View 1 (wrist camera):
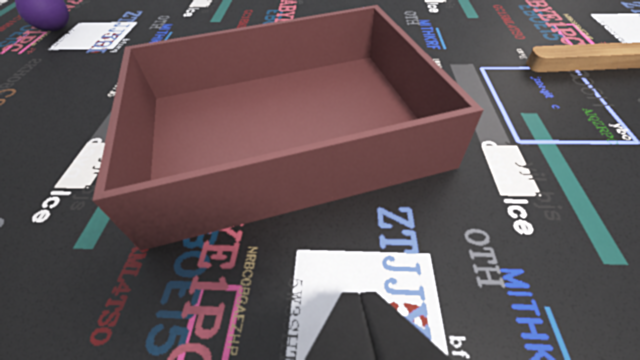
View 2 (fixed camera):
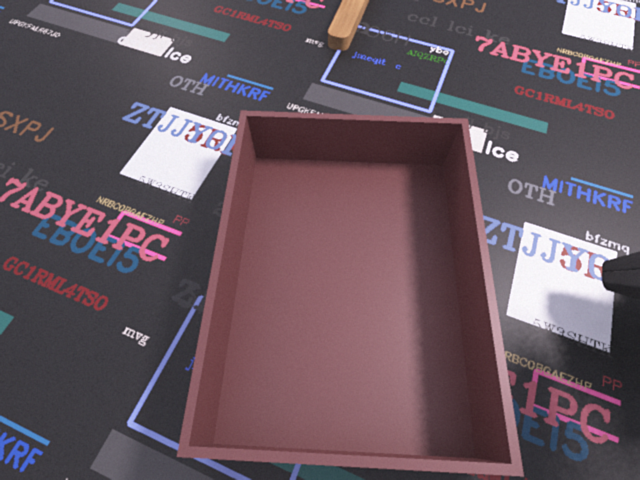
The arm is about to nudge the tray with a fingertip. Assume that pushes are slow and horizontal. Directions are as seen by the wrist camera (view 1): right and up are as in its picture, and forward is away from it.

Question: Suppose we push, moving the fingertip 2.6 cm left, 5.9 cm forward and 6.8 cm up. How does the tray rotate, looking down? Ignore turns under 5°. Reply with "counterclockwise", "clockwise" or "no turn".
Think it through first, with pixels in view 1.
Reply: The push goes from (359, 301) to (298, 138).
In view 1, it goes mostly up.
The center of mass is at (283, 113). Projected to the push's height, it's at (281, 97).
The push's line passes through the center of mass.
Pushing up, through the center of mass, slides it with almost no turn.
Answer: no turn

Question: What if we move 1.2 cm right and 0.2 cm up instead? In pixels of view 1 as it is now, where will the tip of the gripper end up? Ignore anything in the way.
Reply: (392, 297)

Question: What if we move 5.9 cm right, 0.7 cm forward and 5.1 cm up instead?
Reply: (507, 165)
